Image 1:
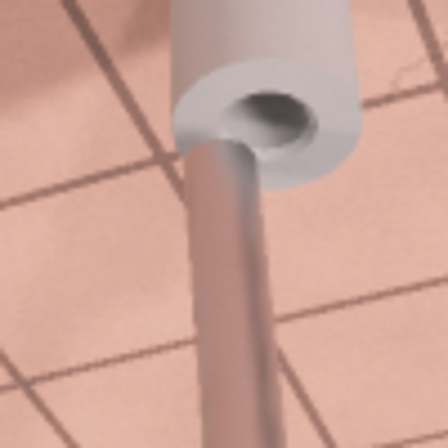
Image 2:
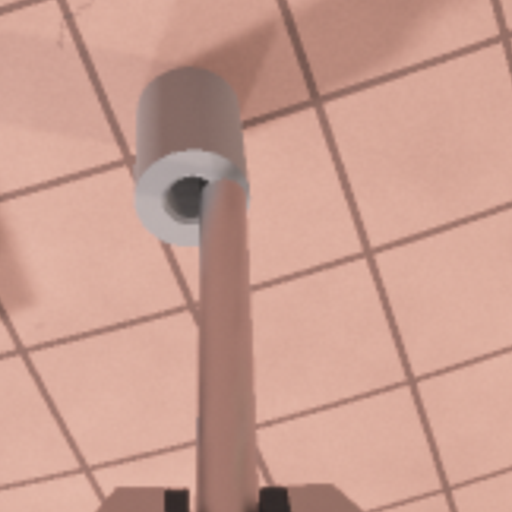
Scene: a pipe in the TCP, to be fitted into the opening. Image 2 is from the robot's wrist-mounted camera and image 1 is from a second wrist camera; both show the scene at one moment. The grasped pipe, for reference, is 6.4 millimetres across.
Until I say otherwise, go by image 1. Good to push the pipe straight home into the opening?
Not yet. Tilt the pipe's rear end 2 deg left, pivoting on its tip. Shift the pipe 4.2 mm right and 1.7 mm towards the camera. Then guide it straight in.
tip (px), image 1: [219, 164]
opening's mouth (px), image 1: [267, 127]
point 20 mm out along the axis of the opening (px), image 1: [278, 311]
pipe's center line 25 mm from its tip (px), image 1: [241, 404]
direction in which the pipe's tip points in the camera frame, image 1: [-0.06, -0.87, 0.49]
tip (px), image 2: [223, 198]
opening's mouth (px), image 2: [192, 199]
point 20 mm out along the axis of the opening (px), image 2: [196, 283]
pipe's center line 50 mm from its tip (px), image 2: [226, 447]
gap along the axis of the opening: 2.5 mm
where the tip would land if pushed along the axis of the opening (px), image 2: [222, 188]
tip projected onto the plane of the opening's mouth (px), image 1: [219, 142]
